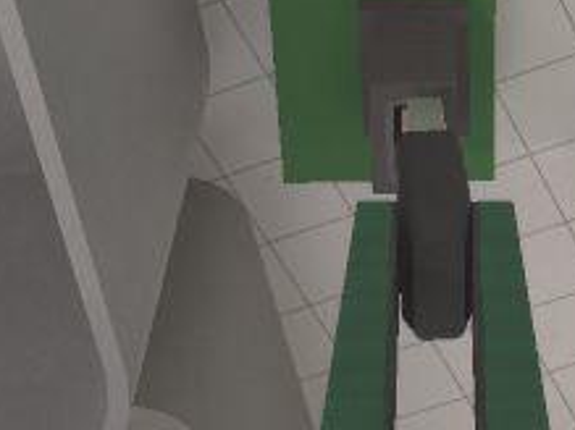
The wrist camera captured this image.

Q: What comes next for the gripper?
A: Tilt the grasped object's rear end 3° to the left and 16° further from the camera, pivoting on its tip. Move the grasped object 1.4 mm to the left and 5.2 mm further from the camera. Then slide it straight in.
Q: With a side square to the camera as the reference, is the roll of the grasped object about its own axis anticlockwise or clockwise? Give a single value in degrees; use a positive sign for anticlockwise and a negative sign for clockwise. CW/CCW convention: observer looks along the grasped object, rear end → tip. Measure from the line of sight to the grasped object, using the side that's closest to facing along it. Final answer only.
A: -5
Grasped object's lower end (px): [424, 141]
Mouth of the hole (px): [413, 141]
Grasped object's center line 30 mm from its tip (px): [438, 284]
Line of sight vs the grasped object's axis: 28°
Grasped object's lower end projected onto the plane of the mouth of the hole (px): [424, 112]
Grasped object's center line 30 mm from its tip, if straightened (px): [422, 351]
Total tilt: 17°
